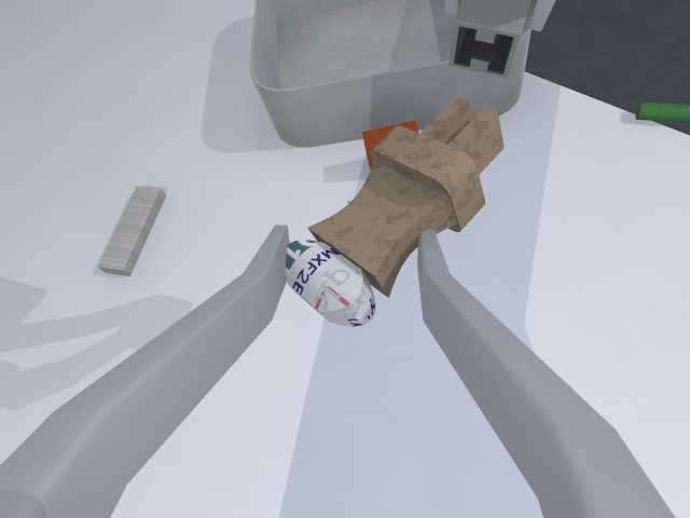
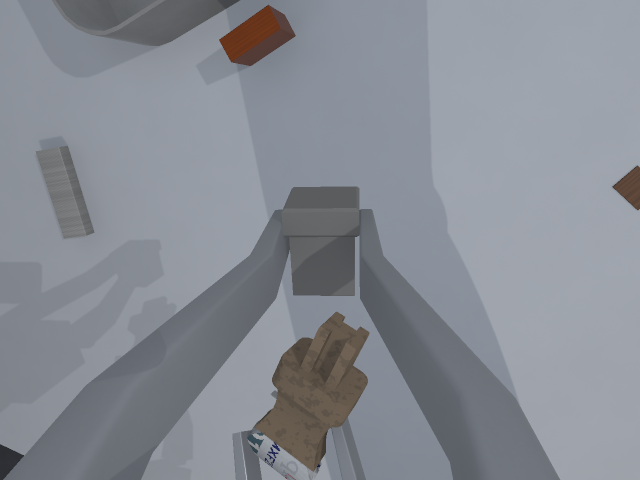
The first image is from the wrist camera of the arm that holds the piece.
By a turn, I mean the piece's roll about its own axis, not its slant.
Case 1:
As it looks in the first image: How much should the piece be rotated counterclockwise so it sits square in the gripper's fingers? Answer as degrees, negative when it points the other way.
-24
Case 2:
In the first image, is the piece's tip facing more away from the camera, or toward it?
away
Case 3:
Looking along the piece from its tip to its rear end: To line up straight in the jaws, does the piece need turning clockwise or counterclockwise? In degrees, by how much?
24 degrees counterclockwise
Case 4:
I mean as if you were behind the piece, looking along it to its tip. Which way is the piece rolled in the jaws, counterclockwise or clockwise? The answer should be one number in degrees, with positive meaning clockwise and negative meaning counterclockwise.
-24
